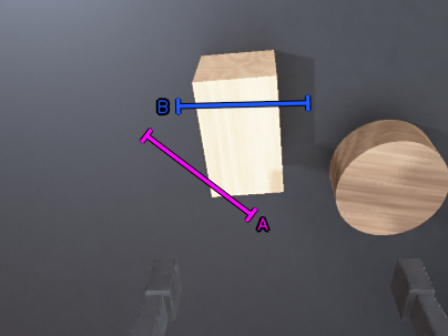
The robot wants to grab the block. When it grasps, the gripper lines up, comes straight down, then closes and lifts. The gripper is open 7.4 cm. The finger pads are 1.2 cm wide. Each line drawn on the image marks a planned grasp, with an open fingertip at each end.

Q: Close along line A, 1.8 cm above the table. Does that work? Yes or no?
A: No
